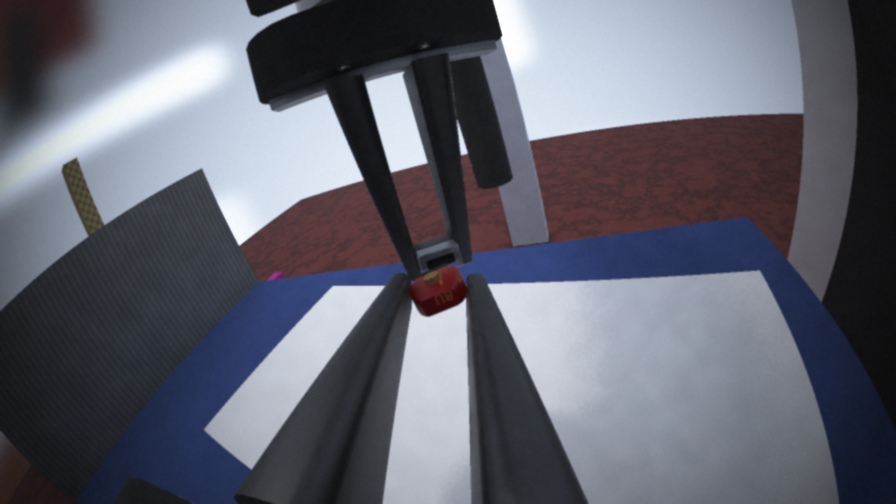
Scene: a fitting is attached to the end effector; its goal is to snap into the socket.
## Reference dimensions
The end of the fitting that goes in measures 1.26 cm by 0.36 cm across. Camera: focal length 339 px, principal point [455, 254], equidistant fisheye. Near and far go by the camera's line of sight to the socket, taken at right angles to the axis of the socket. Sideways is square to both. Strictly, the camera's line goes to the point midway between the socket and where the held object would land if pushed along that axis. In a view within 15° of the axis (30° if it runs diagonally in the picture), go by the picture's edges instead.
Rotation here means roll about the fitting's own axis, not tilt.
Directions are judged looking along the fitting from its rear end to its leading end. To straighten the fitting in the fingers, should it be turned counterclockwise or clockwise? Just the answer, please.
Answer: clockwise
